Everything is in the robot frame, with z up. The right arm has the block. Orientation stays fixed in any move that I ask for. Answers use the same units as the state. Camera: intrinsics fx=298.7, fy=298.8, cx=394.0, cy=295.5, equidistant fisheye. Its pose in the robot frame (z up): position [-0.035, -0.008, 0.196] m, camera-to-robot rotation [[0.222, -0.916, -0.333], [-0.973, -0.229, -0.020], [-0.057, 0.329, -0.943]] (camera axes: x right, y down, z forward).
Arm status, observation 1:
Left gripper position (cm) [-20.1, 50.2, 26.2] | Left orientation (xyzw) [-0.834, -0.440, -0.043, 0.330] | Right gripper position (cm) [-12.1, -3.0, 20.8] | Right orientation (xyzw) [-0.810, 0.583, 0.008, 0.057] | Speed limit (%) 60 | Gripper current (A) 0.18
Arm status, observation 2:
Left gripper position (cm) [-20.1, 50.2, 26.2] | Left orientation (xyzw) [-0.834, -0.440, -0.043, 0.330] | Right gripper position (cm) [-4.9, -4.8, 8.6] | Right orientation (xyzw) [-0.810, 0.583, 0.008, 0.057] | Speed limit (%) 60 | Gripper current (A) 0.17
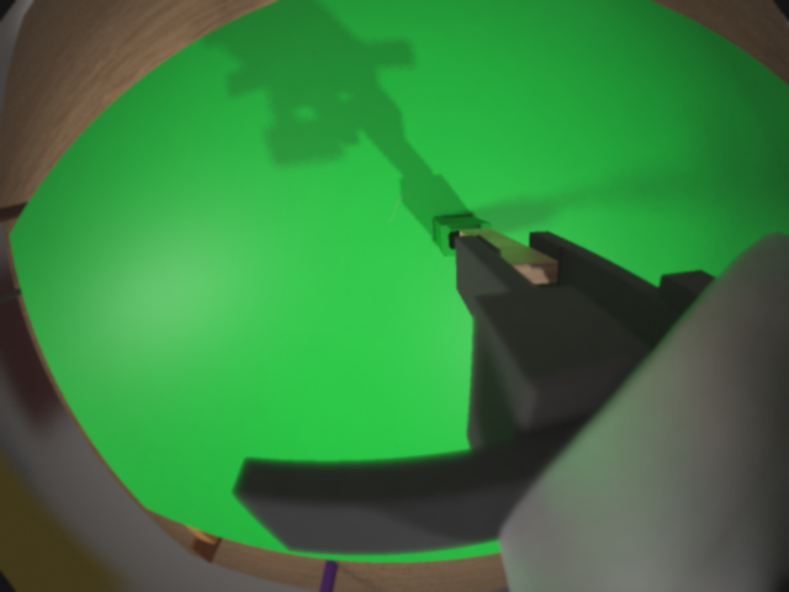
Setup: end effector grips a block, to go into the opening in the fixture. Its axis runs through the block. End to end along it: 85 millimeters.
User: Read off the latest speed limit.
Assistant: 60%
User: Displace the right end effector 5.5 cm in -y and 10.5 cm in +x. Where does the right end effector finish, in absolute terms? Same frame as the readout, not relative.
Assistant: [5.6, -10.3, 8.6]
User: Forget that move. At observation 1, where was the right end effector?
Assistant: [-12.1, -3.0, 20.8]
